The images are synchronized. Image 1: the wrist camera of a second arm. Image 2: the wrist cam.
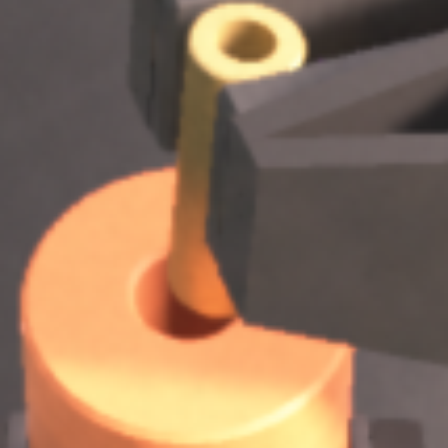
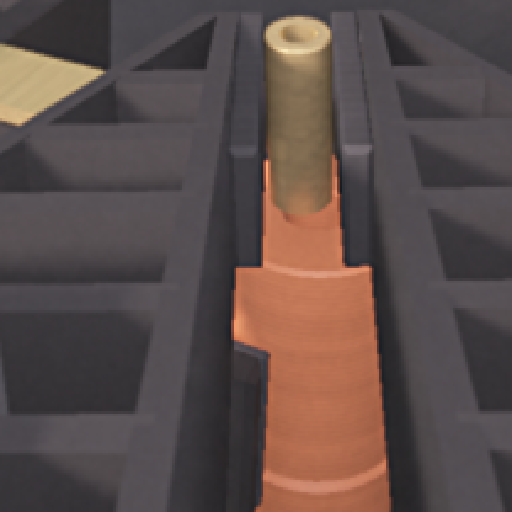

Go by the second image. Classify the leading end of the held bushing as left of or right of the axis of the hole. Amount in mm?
Left, 1.6 mm

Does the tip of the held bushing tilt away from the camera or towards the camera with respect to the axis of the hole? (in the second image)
Away

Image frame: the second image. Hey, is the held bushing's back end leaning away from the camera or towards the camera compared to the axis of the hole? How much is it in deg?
Towards, 4°

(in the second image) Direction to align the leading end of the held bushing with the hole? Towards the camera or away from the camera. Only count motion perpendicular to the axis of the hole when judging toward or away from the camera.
Away

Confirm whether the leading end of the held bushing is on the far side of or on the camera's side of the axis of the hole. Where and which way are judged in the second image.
Camera's side
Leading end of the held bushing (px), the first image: (220, 272)
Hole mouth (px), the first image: (188, 290)
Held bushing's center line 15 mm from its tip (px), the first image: (241, 86)
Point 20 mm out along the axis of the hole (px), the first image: (188, 42)
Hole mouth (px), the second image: (316, 207)
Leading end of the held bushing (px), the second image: (301, 193)
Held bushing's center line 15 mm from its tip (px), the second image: (298, 64)
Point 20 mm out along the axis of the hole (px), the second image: (318, 30)
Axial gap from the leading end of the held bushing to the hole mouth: 2.6 mm
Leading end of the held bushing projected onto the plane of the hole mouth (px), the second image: (301, 216)
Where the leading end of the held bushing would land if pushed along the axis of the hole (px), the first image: (219, 303)

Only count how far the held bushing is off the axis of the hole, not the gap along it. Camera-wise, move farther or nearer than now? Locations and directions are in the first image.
Farther

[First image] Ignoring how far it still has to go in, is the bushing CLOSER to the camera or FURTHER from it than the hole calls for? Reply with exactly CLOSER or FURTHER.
CLOSER
